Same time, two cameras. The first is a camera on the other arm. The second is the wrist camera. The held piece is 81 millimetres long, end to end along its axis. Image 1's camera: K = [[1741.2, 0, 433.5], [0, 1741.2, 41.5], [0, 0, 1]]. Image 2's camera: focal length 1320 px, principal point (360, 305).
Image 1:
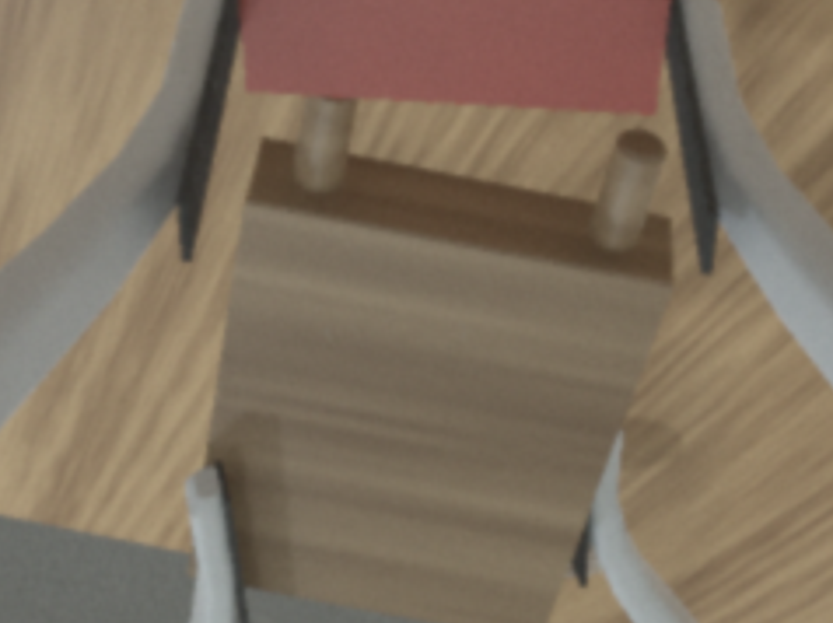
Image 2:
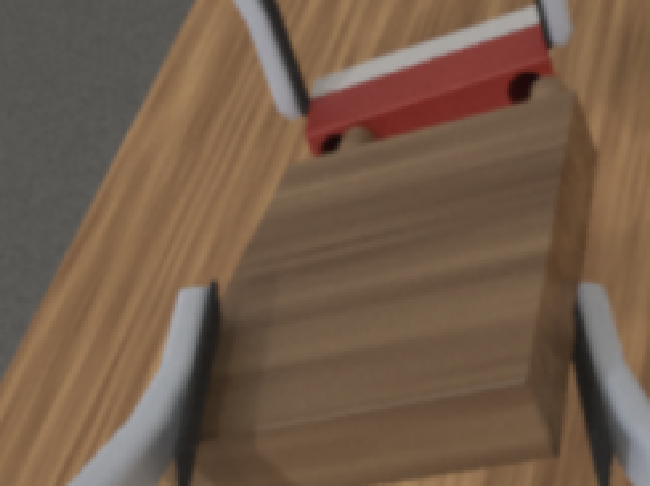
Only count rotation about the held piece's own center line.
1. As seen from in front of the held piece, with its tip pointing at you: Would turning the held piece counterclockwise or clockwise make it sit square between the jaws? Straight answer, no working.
Counterclockwise

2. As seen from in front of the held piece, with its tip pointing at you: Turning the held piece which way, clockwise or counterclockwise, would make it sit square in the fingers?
Counterclockwise
